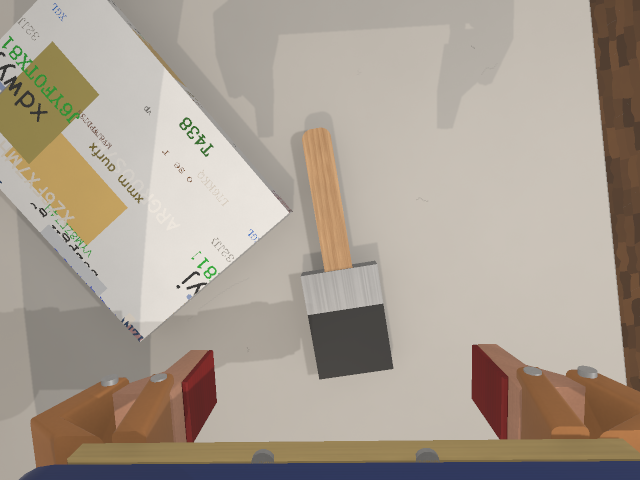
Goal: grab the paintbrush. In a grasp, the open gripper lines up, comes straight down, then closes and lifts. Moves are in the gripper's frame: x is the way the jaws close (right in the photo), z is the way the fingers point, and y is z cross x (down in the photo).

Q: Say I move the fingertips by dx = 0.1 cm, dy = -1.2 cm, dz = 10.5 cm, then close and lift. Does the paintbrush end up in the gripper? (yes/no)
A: yes

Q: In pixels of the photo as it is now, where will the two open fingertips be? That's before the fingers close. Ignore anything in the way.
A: (267, 281) and (412, 276)

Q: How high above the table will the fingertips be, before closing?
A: 1.0 cm

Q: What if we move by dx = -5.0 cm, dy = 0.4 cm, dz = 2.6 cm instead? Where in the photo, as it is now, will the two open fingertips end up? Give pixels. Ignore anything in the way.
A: (125, 359) and (333, 355)

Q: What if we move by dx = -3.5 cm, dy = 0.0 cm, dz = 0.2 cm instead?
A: (128, 374) and (374, 370)

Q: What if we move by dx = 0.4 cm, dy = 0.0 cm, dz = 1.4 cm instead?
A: (235, 359) and (468, 354)

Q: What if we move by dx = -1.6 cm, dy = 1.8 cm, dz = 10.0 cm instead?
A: (243, 329) and (388, 326)
